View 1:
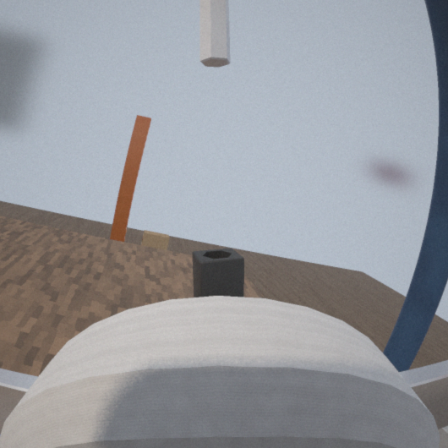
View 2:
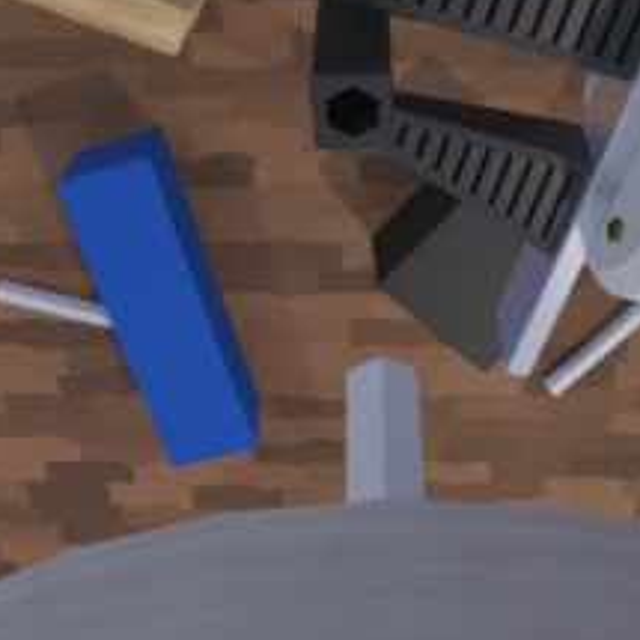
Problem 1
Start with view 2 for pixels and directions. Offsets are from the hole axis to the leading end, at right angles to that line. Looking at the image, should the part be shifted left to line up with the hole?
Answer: Yes
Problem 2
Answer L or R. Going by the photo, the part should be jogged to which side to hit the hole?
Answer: L
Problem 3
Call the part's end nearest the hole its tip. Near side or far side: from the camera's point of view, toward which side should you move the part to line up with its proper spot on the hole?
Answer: Near side
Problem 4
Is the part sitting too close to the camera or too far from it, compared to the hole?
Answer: Too far
